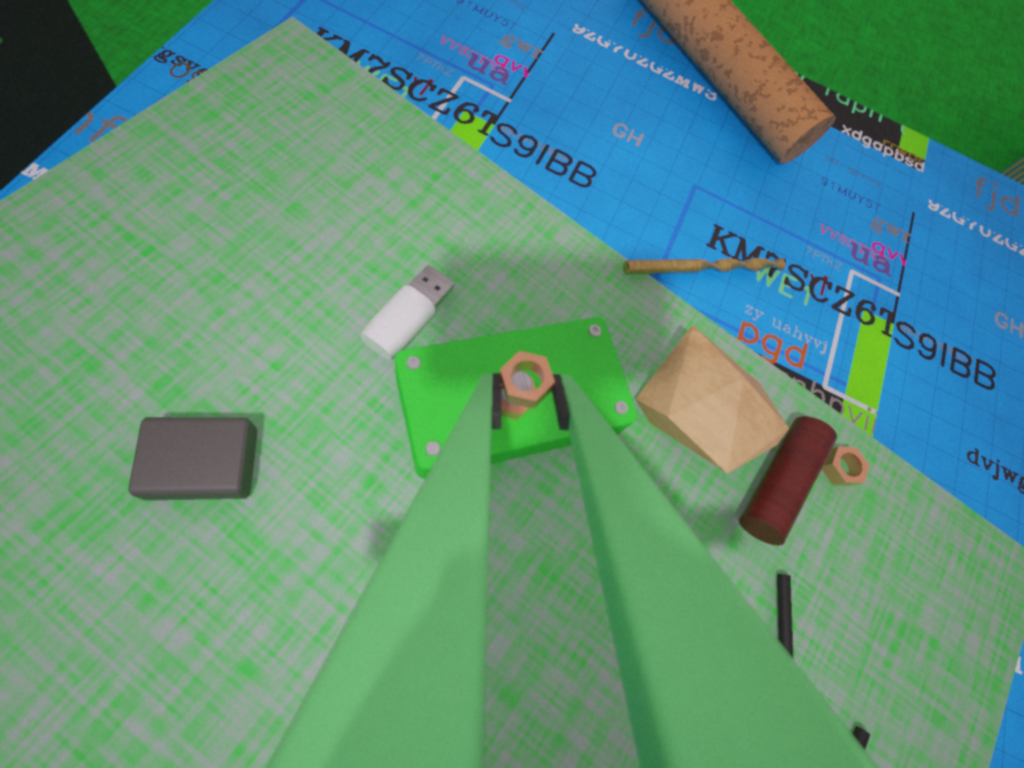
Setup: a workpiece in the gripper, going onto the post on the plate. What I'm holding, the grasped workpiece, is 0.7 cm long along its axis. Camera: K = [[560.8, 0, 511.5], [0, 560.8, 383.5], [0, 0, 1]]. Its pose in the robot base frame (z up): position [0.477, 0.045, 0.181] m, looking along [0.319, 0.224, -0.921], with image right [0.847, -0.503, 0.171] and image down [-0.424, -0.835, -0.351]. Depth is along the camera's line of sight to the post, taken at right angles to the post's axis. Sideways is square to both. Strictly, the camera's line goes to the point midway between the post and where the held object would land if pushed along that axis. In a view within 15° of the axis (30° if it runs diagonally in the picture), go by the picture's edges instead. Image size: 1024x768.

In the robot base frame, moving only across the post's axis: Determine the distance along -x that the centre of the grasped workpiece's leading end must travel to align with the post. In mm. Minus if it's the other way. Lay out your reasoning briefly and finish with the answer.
Move right ≈ -1.9 mm, along [0.54, -0.84, 0.00]
Move to the far side ≈ 3.4 mm, along [0.84, 0.54, 0.00]
x: -1.9 × 0.54 + 3.4 × 0.84 = 1.8 mm
Answer: -1.8
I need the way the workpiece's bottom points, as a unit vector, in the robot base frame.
[0.11, -0.08, -0.99]
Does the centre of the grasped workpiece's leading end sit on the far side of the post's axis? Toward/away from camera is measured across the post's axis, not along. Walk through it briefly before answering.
Bottom at (526, 385), post at (519, 383)
Gap along the axis ≈ 8.7 mm
Pushed straight on, it lands at (520, 395)
Its miss has a component of 10.7 px to the near side
Scale that way ≈ 3.16 px/mm
Offset = 10.7 / 3.16 = 3.4 mm
Answer: no
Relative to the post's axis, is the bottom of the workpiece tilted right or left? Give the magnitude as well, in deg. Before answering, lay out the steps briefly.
Bottom at (526, 385)
10 mm back along its center line: (528, 371)
If it were straight, that would be at (533, 371)
The difference has a component of 4.9 px left
At about 3.86 px/mm, that's 4.9 / 3.86 = 1.3 mm
Its tail end leans asin(1.3 / 10) = 7° that way, so its bottom points right
Answer: right, 7°
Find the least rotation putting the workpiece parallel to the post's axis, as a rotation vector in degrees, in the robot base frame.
[5, 6, 0]
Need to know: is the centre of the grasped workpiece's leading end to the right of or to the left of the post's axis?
right
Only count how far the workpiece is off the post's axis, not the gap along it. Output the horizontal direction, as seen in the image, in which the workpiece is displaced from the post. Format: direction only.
right
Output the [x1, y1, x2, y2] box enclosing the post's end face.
[506, 370, 532, 395]
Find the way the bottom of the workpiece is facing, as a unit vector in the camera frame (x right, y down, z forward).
[-0.03, 0.37, 0.93]
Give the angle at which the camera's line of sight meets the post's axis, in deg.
23°
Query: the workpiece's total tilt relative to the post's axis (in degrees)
8°
